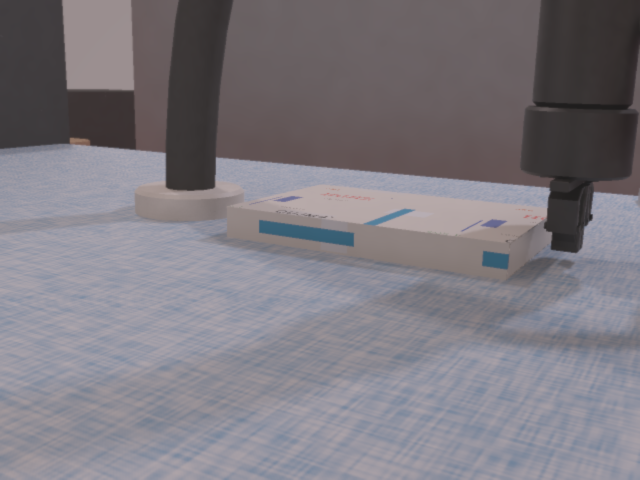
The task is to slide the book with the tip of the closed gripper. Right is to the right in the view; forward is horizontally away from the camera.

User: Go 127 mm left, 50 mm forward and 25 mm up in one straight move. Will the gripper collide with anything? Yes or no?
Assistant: Yes
